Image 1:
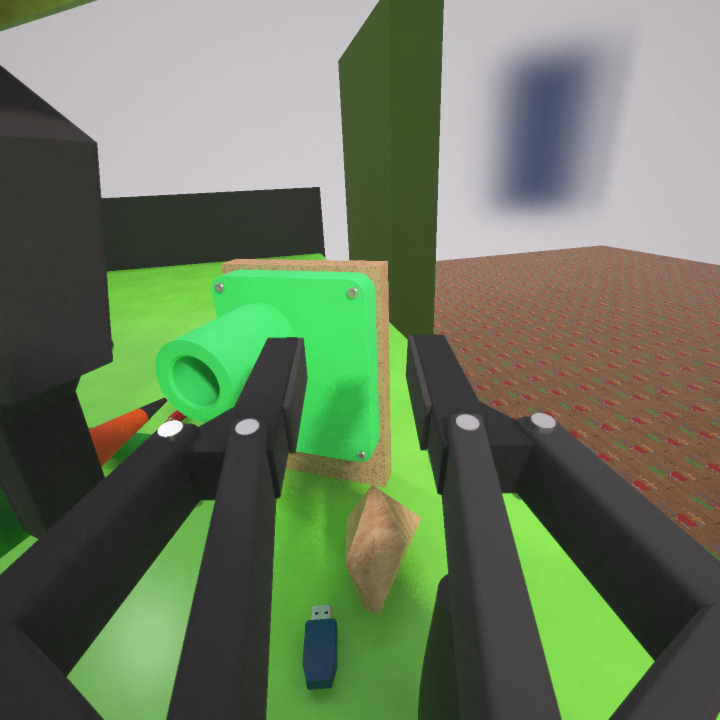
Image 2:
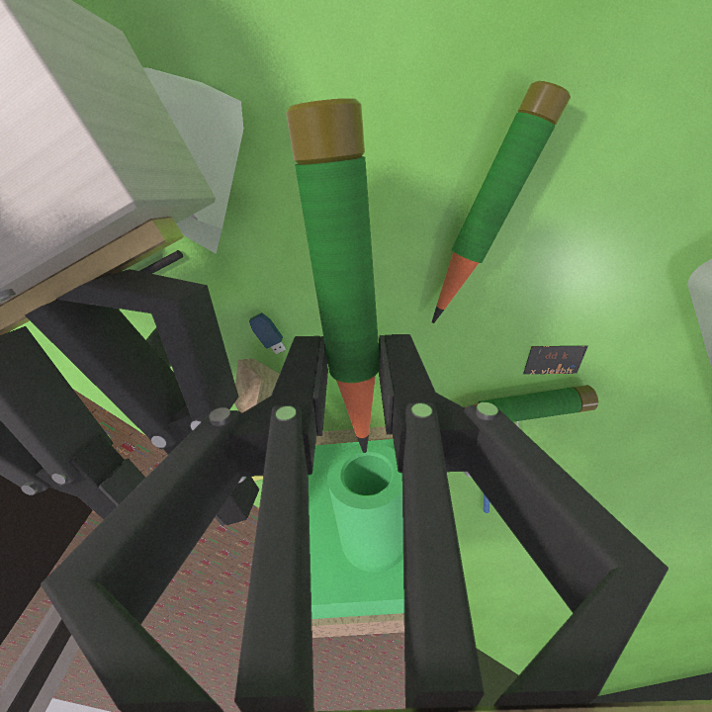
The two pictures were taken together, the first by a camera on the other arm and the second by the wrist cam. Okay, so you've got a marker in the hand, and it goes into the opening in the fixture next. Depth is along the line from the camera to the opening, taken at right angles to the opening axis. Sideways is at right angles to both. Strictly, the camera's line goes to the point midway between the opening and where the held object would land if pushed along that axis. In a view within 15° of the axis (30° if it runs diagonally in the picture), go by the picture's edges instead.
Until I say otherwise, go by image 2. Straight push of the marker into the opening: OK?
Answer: Yes. It's lined up and straight, so push it straight in.
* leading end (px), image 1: [165, 399]
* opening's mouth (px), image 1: [193, 383]
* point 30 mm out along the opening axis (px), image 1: [128, 426]
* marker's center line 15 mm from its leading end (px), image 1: [129, 423]
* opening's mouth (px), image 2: [367, 472]
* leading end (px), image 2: [364, 451]
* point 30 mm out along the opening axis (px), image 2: [360, 421]
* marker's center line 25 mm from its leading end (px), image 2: [359, 404]
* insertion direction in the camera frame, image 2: [0.10, 0.84, 0.54]
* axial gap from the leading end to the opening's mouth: 14 mm
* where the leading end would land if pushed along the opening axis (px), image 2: [367, 474]
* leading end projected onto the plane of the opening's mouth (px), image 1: [193, 381]
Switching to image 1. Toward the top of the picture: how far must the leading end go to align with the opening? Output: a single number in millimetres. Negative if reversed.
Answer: -1
